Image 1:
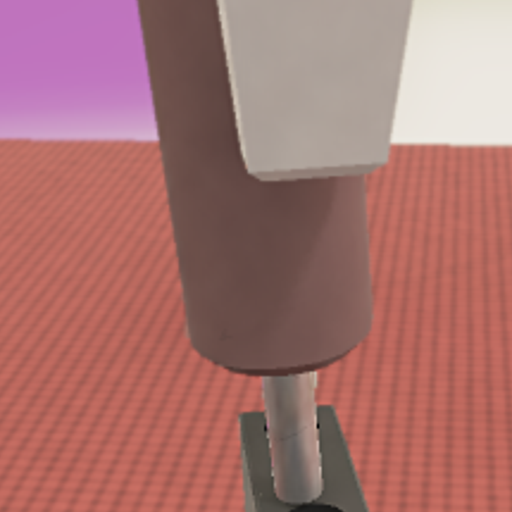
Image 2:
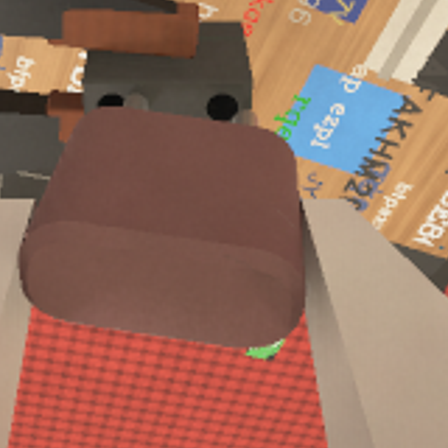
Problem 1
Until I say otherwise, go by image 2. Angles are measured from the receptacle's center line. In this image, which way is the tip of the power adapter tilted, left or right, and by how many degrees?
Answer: Right, 6 degrees
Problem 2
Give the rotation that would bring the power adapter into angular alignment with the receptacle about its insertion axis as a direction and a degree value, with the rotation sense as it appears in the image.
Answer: anticlockwise 6 deg
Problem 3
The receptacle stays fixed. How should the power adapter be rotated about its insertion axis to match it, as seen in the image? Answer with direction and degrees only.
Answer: counterclockwise 6 degrees
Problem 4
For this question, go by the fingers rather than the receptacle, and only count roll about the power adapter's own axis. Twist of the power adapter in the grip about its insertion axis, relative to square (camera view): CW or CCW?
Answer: CW
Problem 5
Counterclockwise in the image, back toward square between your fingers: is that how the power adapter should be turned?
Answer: Yes
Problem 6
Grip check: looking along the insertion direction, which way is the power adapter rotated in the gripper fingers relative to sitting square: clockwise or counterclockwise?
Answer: Clockwise
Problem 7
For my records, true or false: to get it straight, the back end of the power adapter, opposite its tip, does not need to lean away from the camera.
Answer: False
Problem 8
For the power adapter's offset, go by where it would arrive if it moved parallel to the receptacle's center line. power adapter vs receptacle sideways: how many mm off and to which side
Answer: 4.1 mm, right
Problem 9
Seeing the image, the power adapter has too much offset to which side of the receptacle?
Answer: The right
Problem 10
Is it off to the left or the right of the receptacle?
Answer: right
